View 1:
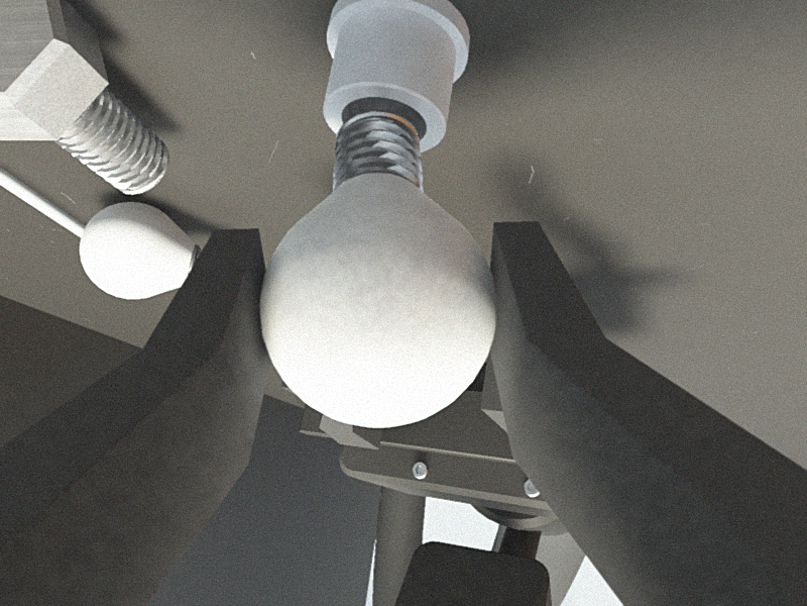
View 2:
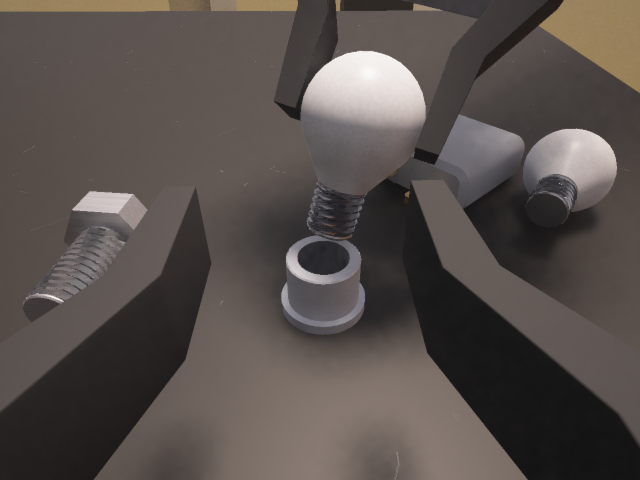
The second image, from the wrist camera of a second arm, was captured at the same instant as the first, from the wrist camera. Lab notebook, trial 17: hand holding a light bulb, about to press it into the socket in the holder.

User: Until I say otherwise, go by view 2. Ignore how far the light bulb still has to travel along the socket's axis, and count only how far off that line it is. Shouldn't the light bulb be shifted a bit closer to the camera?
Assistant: Yes
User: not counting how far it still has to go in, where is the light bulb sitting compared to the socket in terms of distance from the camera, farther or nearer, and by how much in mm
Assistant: farther, 4 mm
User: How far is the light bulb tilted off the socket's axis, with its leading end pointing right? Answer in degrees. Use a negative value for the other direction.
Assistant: -14
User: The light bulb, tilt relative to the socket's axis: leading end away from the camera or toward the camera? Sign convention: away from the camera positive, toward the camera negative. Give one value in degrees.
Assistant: -12
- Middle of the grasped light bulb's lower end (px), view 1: (377, 142)
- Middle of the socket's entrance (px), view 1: (384, 123)
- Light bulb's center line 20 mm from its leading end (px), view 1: (378, 237)
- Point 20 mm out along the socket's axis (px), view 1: (365, 229)
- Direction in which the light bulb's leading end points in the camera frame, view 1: [-0.03, -0.83, 0.55]
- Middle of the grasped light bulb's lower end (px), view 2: (329, 229)
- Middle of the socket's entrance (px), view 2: (323, 257)
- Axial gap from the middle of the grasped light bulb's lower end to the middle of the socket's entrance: 6 mm
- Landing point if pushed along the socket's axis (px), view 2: (328, 247)
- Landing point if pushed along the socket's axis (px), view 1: (383, 108)
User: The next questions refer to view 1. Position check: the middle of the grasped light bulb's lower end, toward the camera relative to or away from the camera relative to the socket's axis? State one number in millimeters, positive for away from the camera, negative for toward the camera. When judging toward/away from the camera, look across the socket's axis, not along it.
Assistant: -5
